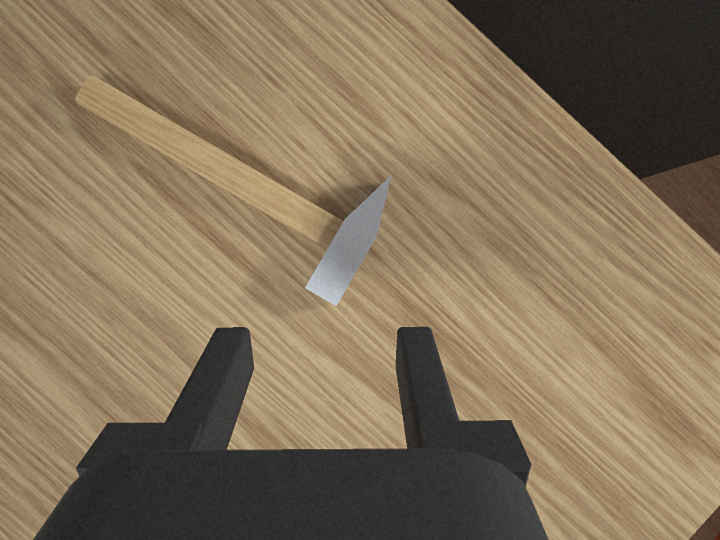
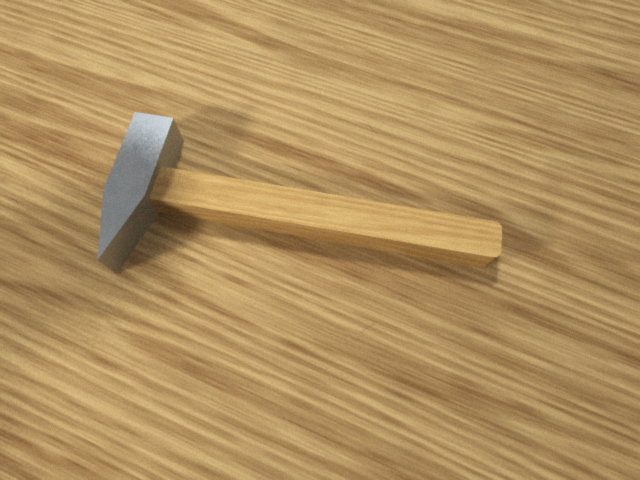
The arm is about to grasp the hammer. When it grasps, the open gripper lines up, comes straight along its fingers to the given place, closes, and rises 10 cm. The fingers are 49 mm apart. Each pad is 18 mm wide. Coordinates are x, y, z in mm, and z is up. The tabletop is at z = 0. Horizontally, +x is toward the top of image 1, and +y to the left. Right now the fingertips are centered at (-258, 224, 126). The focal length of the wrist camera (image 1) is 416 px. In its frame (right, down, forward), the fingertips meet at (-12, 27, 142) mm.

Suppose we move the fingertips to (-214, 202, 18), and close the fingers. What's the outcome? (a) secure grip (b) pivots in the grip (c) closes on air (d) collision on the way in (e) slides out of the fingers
d

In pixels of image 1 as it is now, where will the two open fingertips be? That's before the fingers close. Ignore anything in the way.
(332, 241) and (413, 241)

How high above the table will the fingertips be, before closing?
18 mm
